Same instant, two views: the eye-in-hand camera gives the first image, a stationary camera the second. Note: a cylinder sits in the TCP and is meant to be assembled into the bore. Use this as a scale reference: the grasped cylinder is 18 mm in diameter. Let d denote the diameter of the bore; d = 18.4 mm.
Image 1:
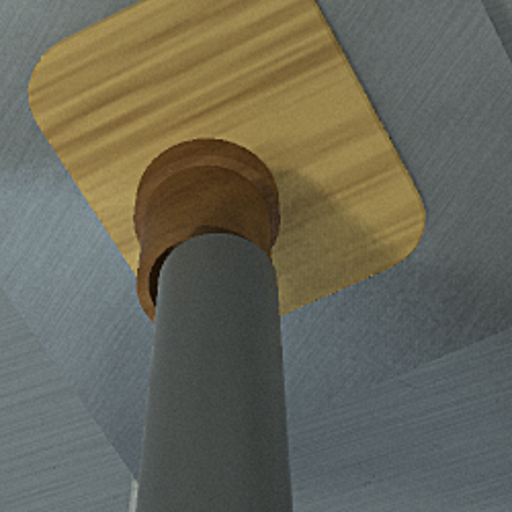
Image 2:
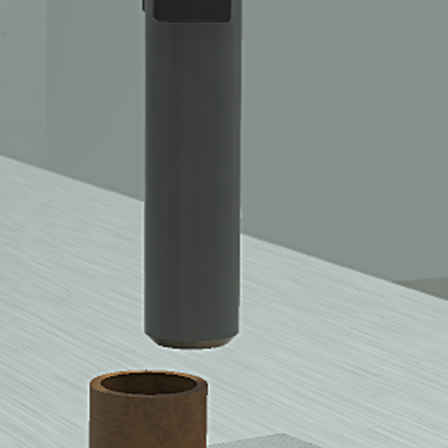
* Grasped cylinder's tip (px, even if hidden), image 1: [218, 276]
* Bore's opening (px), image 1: [204, 285]
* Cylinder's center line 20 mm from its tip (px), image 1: [216, 367]
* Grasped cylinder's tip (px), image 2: [191, 341]
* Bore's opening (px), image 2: [148, 383]
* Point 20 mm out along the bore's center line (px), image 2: [150, 279]
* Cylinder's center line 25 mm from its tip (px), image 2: [192, 210]
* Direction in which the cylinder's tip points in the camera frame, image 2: [-0.01, 0.99, 0.15]
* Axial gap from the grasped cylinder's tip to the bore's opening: 9 mm
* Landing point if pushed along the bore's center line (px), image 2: [190, 385]
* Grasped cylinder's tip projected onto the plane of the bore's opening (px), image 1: [218, 244]
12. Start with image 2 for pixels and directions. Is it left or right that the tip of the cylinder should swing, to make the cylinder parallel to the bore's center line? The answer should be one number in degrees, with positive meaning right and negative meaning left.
-1
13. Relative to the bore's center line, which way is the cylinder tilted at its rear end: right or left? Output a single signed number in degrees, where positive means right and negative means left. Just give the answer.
-1
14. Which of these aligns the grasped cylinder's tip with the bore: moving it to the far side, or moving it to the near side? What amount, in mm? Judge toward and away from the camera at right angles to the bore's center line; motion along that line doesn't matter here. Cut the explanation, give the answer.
2 mm to the far side
